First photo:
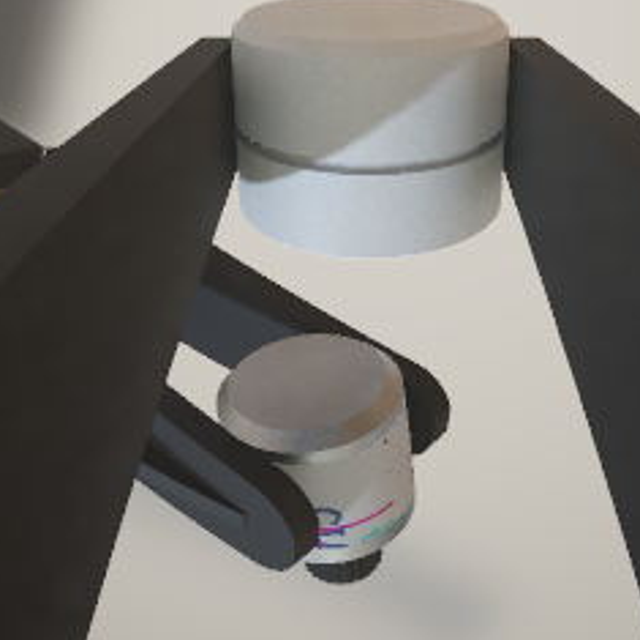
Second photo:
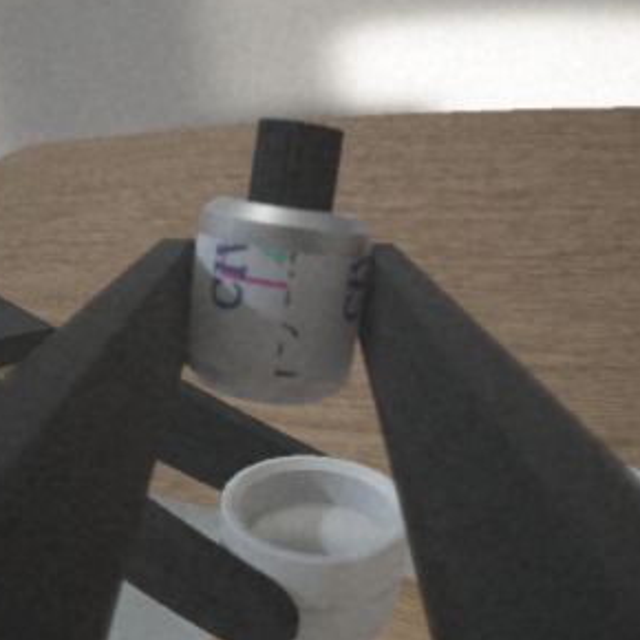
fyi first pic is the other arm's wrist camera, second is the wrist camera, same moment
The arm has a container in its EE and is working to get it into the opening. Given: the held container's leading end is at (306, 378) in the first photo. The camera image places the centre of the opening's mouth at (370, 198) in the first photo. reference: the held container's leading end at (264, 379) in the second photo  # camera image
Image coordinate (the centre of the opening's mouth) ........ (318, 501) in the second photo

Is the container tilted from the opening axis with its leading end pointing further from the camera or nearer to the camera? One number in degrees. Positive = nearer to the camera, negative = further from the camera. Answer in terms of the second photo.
5

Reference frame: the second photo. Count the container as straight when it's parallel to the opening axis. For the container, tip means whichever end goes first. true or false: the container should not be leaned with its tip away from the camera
false

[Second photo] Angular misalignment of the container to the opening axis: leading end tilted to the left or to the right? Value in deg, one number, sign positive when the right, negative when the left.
-4

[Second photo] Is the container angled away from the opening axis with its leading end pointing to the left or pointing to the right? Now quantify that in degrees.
4 degrees left

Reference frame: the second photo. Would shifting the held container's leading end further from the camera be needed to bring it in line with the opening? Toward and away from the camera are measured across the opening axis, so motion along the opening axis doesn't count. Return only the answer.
yes

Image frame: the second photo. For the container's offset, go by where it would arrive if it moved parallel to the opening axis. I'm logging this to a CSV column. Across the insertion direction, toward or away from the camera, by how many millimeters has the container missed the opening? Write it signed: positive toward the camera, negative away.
3.3

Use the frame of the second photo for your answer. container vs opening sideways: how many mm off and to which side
10.5 mm, left

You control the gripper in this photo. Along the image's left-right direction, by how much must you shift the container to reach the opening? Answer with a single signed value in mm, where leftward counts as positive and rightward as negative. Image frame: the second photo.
-10.5 mm

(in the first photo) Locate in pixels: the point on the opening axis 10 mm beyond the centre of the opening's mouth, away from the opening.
(370, 265)

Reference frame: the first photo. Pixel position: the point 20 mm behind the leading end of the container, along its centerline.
(326, 480)

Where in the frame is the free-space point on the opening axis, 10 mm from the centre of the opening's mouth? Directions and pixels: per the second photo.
(324, 452)

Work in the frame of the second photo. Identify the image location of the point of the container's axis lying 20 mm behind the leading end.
(283, 250)

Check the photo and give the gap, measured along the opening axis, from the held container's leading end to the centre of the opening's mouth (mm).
23.8

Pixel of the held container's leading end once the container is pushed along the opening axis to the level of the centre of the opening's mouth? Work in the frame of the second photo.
(255, 506)

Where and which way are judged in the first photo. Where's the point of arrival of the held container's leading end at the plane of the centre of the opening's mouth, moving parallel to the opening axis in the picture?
(299, 222)

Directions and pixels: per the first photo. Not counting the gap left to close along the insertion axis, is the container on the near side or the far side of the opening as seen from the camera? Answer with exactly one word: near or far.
near
